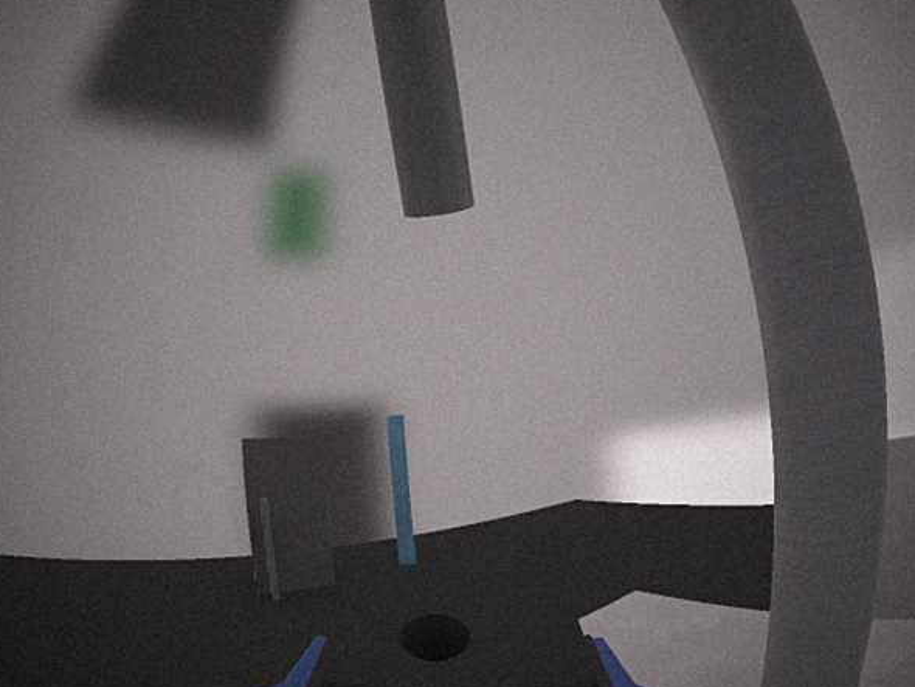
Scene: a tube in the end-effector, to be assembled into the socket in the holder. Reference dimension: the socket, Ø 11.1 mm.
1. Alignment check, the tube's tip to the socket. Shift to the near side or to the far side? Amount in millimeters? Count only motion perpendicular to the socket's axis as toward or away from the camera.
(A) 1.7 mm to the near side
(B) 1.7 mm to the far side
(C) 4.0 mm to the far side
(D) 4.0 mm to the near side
D
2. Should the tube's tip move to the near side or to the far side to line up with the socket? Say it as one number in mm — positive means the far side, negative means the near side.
-4.0
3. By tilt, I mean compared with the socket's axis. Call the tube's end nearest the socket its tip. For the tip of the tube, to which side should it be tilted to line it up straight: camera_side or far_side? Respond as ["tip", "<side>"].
["tip", "camera_side"]
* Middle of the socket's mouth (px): (434, 636)
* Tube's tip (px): (439, 209)
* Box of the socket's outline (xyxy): [399, 614, 469, 661]
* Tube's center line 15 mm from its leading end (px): (421, 92)
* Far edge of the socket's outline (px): (434, 614)
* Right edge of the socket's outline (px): (469, 635)
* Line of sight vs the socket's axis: 45°
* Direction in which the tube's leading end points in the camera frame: [0.14, 0.88, 0.45]
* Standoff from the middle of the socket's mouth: 62.9 mm
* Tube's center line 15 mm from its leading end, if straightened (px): (440, 99)
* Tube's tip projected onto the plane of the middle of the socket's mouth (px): (442, 620)
